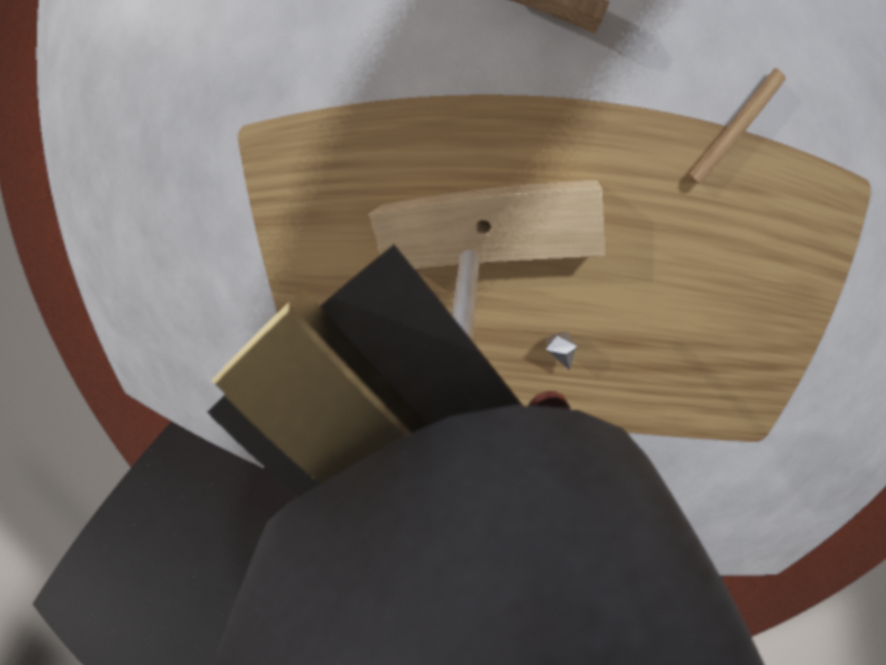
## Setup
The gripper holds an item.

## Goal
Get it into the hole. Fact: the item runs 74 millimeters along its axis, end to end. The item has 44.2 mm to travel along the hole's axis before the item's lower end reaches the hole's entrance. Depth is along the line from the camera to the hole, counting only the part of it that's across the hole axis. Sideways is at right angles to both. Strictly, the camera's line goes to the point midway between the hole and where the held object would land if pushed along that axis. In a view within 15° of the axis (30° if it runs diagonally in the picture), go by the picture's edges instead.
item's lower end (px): (469, 257)
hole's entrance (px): (483, 227)
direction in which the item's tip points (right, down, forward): [0.13, -0.70, 0.71]
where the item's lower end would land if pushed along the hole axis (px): (487, 223)
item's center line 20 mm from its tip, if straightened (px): (458, 280)
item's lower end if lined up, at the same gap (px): (465, 262)

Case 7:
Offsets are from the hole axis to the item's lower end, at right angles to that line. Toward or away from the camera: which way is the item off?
Toward the camera

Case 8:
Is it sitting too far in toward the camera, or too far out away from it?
Too far in toward the camera

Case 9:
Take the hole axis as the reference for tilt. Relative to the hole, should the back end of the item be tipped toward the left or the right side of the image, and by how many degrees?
Toward the left side, 11 degrees

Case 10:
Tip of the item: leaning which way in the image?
Left

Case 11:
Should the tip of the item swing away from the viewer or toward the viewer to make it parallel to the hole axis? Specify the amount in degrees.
6 degrees away

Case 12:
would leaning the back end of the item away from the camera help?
no
